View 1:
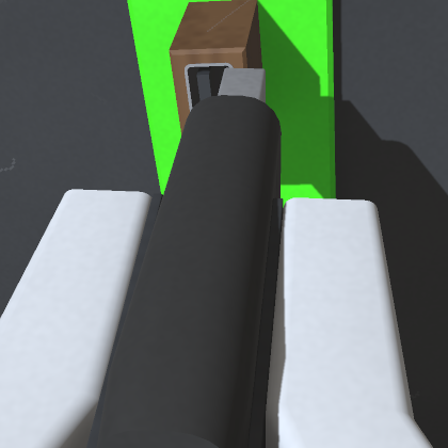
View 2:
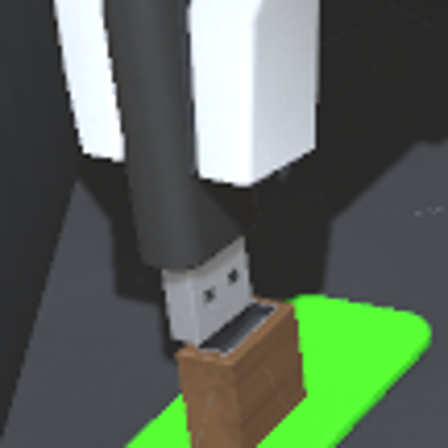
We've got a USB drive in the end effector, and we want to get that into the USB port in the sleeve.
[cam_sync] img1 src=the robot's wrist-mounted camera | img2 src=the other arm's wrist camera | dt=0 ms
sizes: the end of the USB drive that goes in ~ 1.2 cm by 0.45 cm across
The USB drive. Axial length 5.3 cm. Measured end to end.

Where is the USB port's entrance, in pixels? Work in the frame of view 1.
(214, 117)
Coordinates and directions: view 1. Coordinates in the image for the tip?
(245, 117)
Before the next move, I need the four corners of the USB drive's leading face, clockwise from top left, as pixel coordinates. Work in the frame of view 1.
(224, 66), (265, 67), (265, 164), (227, 162)
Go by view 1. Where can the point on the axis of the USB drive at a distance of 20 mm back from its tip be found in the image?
(226, 218)
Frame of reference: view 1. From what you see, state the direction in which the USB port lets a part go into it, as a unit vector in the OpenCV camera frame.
[0.10, -0.63, 0.77]
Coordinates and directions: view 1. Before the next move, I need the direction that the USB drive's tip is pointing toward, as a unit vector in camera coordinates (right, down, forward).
[0.09, -0.63, 0.77]
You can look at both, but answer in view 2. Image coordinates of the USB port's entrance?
(236, 326)
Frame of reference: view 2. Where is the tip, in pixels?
(213, 321)
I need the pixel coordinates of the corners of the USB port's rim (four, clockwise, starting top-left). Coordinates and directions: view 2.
(195, 347), (245, 301), (276, 307), (227, 353)
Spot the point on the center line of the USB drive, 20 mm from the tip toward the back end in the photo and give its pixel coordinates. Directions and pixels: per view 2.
(192, 184)
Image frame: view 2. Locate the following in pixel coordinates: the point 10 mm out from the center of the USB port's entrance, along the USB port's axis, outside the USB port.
(227, 259)
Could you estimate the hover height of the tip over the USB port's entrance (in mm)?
0.2
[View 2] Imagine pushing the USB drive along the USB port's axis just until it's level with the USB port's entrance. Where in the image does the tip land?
(213, 322)
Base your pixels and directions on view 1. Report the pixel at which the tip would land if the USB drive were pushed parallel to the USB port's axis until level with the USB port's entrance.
(246, 116)
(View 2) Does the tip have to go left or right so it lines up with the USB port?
right
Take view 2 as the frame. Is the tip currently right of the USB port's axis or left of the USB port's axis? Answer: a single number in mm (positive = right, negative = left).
-2.9
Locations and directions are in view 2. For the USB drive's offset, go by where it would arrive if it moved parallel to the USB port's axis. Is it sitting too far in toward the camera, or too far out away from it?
Too far out away from it
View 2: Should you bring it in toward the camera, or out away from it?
In toward the camera
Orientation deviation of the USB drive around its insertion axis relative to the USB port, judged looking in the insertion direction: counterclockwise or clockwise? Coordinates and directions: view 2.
clockwise
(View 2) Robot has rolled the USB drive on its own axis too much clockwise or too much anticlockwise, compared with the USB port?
clockwise
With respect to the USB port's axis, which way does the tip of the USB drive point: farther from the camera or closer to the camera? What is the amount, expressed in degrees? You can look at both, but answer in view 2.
0°
